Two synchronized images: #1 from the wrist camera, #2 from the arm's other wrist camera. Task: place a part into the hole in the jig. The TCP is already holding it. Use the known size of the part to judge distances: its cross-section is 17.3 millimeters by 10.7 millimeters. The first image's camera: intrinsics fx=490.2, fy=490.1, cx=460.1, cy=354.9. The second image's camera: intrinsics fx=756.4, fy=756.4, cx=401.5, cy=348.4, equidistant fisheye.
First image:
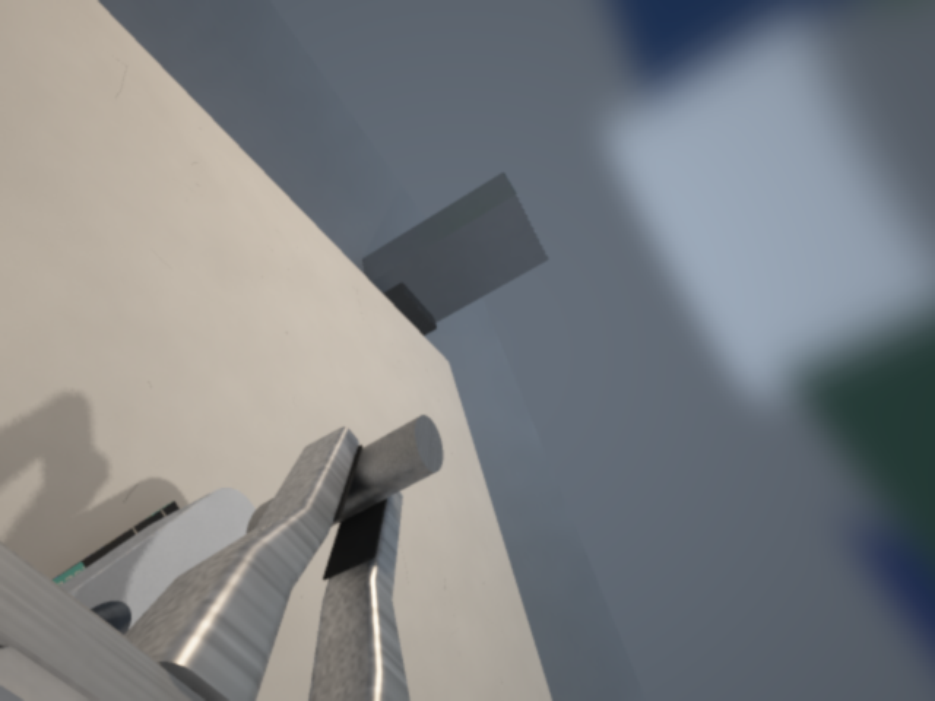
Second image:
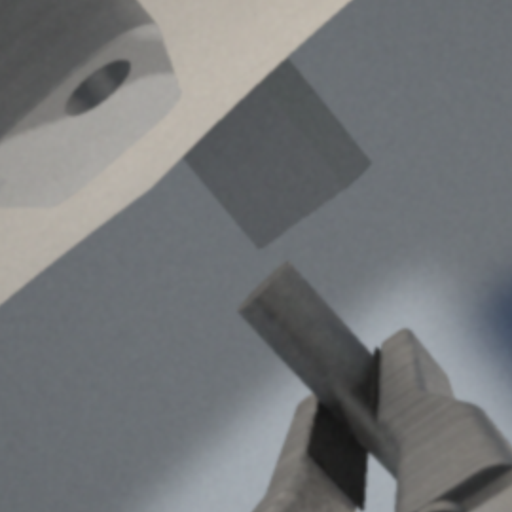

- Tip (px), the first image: (266, 529)
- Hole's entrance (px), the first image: (97, 633)
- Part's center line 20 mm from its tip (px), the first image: (330, 495)
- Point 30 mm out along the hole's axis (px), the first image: (197, 585)
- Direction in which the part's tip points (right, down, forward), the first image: [-0.84, 0.49, 0.25]
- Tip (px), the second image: (263, 285)
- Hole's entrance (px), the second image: (98, 88)
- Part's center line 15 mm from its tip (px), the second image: (325, 354)
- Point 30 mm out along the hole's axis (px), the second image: (238, 258)
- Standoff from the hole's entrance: 36.9 mm
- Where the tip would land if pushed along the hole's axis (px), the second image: (115, 106)
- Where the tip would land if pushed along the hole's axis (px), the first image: (156, 585)

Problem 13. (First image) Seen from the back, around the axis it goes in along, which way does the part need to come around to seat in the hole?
Clockwise

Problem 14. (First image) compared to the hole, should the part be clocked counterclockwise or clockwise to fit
clockwise

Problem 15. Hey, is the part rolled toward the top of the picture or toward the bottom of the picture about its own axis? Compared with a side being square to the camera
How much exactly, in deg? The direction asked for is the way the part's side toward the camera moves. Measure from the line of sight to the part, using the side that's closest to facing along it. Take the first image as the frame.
28 degrees down

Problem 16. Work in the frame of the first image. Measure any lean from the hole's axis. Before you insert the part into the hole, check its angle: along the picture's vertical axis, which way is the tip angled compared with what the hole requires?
Down

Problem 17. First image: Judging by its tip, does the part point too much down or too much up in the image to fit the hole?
down

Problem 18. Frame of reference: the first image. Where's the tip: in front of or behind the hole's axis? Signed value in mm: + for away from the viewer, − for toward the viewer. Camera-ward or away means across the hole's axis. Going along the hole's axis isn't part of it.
16.9

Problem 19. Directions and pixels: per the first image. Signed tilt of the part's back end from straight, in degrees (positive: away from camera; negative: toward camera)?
-2°

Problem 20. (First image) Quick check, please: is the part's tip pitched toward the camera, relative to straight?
No

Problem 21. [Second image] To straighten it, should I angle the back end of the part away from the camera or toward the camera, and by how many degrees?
Away from the camera, 2 degrees

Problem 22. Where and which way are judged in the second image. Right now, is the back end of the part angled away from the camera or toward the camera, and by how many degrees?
Toward the camera, 2 degrees

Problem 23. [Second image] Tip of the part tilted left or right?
Left
